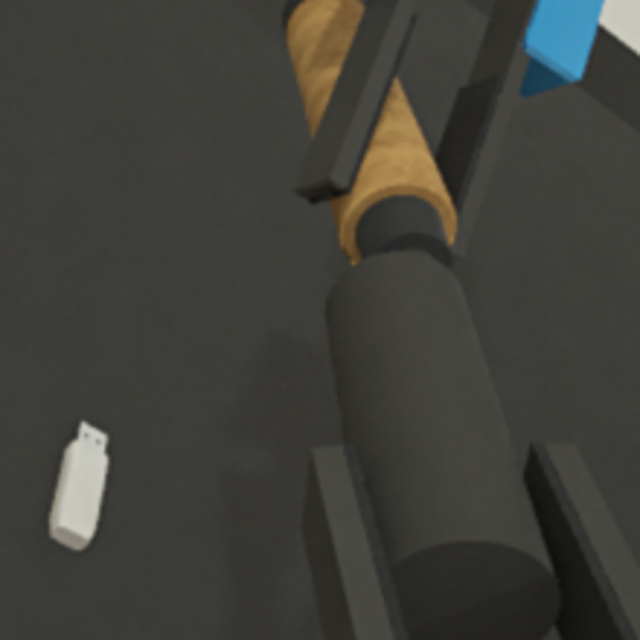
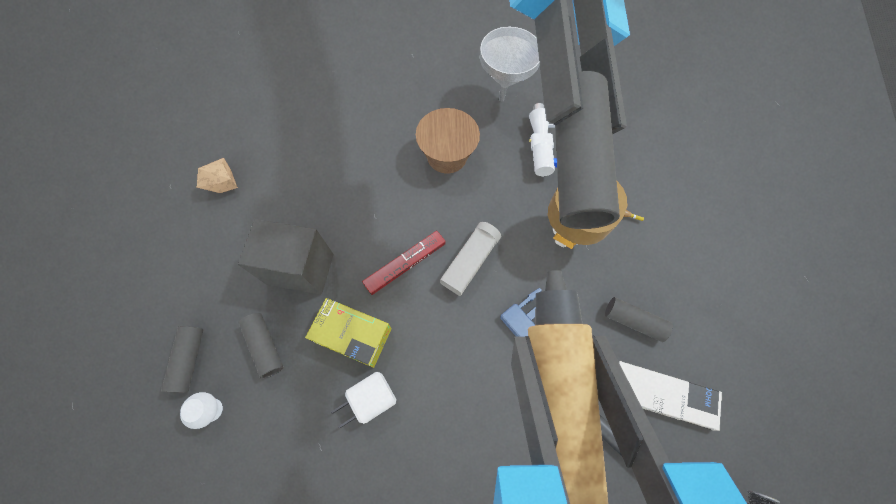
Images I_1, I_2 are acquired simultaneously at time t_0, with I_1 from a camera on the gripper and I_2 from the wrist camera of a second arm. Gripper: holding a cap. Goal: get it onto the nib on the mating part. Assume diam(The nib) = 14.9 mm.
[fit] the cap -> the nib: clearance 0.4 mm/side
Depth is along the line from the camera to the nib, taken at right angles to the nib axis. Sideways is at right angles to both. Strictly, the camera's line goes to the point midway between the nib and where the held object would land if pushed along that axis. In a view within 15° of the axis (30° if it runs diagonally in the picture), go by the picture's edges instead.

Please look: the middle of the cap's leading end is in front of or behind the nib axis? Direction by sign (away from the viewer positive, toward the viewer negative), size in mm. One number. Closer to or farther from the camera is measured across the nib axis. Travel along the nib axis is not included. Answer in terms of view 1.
-12
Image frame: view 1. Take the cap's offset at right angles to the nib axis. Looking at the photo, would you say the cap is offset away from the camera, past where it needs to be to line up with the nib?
No
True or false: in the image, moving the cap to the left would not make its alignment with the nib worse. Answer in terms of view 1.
False
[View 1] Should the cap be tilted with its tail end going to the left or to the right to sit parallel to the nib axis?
right
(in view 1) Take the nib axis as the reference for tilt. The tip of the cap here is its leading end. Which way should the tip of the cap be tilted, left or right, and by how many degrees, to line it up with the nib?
Left, 2 degrees
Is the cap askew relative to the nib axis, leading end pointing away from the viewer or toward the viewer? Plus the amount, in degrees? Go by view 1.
1 degree away
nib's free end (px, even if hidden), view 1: [420, 294]
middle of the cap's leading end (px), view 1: [394, 308]
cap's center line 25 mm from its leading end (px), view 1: [422, 429]
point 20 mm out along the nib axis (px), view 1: [448, 376]
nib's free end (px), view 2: [554, 271]
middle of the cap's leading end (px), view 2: [589, 220]
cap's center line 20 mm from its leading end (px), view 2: [585, 166]
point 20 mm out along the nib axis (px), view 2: [550, 215]
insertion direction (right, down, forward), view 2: [0.01, 0.97, -0.25]
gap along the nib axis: 17 mm
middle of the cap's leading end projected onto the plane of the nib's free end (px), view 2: [594, 269]
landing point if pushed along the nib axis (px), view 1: [373, 242]
